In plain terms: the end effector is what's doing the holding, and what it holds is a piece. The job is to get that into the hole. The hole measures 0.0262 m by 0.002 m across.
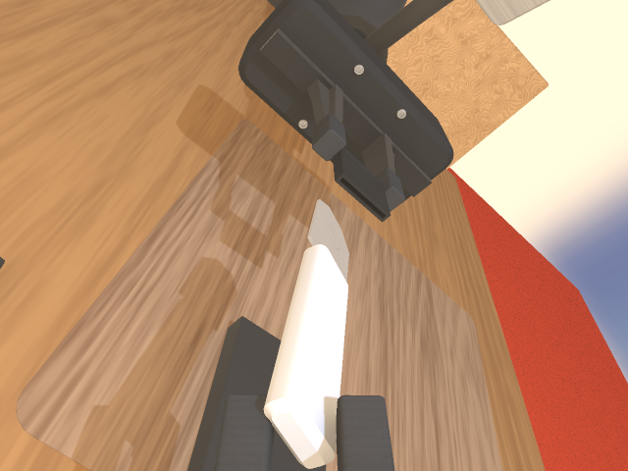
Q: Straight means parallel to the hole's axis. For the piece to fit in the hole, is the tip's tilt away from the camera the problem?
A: Yes
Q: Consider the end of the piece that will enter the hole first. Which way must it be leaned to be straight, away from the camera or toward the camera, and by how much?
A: Toward the camera, 10°
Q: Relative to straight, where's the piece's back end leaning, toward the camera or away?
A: It's leaning toward the camera.
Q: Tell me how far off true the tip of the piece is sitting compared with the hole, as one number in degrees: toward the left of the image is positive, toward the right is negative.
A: -5°
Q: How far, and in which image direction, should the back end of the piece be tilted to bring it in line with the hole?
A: 5° to the right
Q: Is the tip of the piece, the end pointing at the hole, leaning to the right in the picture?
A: Yes
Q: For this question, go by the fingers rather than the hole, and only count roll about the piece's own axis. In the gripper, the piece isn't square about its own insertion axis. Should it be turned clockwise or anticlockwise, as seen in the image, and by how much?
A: clockwise, 28°
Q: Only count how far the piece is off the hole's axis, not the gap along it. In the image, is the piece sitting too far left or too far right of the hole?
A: Left
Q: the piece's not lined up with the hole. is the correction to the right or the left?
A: to the right
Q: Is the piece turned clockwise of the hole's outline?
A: Yes.
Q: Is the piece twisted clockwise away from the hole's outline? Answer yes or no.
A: Yes
